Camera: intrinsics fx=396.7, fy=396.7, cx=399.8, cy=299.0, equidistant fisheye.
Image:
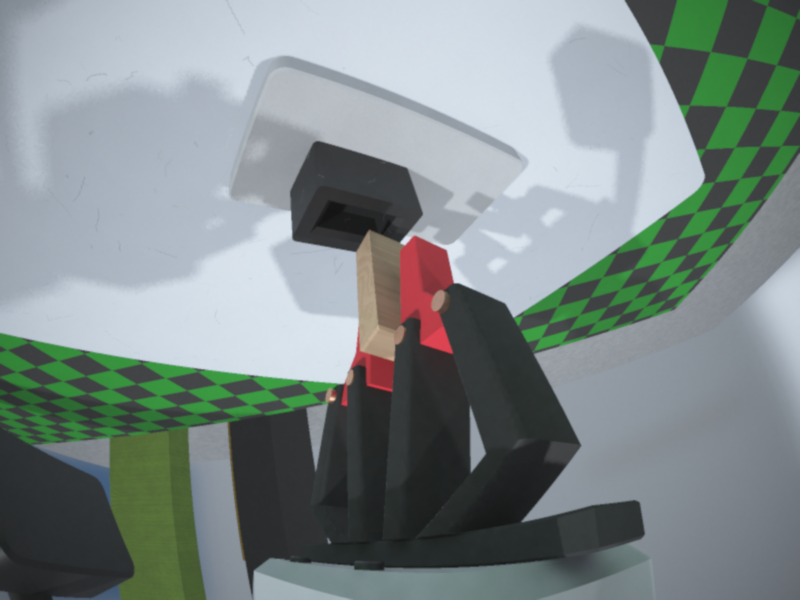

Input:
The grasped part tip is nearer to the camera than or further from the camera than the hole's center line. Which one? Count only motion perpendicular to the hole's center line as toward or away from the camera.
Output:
Further
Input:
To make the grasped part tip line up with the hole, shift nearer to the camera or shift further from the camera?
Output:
Nearer
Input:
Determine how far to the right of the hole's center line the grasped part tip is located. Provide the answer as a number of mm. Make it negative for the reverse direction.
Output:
+9.2
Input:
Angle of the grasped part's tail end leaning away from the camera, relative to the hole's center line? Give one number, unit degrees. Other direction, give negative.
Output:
-20
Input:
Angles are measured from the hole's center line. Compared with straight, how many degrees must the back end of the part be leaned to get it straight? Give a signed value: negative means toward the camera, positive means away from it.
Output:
+20°
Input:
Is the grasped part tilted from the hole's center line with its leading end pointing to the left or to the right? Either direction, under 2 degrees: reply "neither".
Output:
Right
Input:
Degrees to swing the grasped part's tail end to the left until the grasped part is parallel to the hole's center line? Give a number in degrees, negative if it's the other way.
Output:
-3
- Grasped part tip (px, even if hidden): [391, 252]
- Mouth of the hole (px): [357, 225]
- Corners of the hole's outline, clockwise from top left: [331, 205], [397, 221], [380, 243], [317, 230]
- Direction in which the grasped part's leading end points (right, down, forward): [-0.11, -0.64, 0.76]
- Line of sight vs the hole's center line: 48 degrees
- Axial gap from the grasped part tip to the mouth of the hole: 8.3 mm
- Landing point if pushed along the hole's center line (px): [386, 234]
